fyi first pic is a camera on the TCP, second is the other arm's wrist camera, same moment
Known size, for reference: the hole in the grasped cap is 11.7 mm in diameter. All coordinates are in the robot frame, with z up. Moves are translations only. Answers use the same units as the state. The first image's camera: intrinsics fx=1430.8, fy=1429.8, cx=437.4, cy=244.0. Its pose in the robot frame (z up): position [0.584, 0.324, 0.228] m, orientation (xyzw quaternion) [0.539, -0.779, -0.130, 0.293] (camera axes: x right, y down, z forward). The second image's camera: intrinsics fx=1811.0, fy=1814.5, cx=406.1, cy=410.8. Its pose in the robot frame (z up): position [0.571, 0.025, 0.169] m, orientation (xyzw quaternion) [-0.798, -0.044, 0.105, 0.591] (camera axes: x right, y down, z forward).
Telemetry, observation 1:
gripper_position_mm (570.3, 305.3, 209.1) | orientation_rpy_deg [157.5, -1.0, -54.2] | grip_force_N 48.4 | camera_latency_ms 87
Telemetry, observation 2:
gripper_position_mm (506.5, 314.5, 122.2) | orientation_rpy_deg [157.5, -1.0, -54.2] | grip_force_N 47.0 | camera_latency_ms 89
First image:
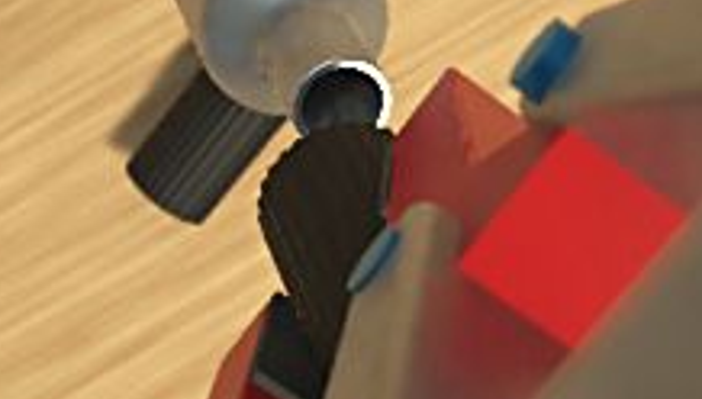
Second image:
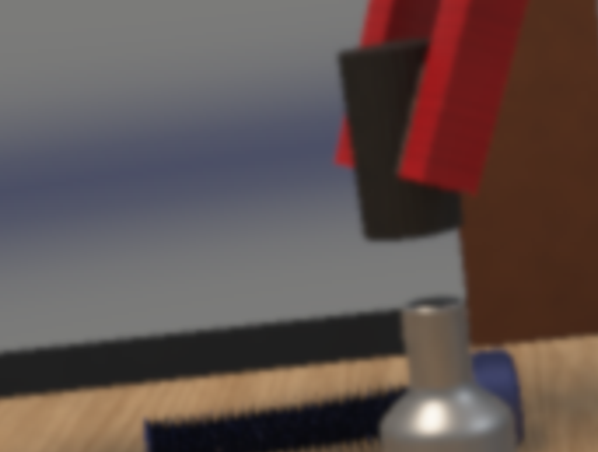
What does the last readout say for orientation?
[157.5, -1.0, -54.2]

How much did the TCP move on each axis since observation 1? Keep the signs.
(-63.8, 9.2, -86.9)
